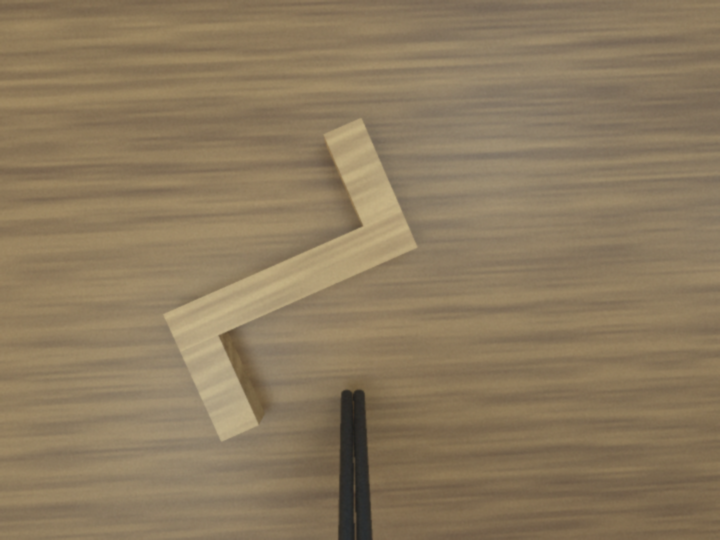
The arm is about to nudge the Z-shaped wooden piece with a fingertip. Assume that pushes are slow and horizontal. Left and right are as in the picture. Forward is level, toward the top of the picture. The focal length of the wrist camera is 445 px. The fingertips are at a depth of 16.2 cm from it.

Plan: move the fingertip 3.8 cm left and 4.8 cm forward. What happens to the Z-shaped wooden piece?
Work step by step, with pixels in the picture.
The push goes from (353, 409) to (247, 276).
In the picture, it goes mostly up.
The center of mass is at (292, 279).
The push's line passes left of the center of mass.
Pushing up, left of the center of mass, turns it clockwise.
Answer: It slides, and turns clockwise by about 20° (seen from above).

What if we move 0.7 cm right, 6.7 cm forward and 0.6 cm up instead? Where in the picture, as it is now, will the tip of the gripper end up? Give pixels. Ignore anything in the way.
(374, 223)

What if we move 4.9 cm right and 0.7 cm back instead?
(487, 426)
